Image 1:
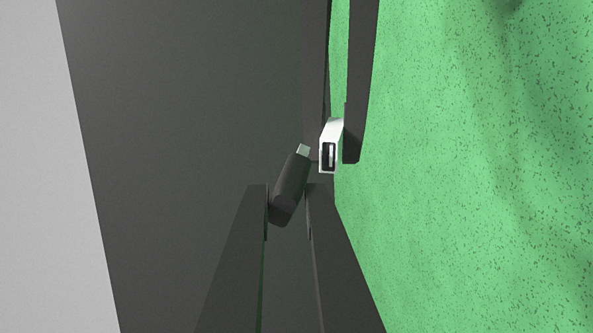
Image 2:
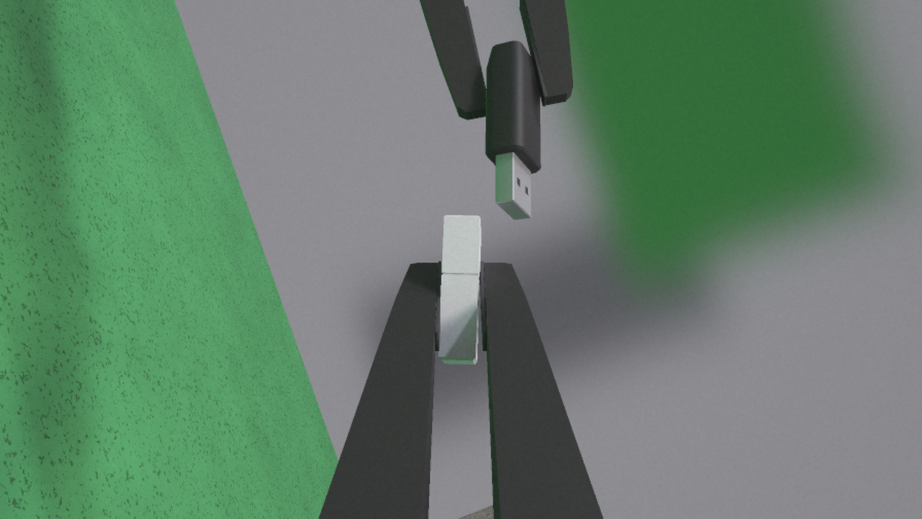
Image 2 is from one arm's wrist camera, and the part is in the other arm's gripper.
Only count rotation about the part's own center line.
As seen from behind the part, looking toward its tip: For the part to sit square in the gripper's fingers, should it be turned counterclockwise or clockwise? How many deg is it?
22 degrees counterclockwise

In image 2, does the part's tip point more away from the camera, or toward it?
toward

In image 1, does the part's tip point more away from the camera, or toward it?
away

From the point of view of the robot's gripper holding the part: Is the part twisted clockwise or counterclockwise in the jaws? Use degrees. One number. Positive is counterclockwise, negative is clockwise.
-22
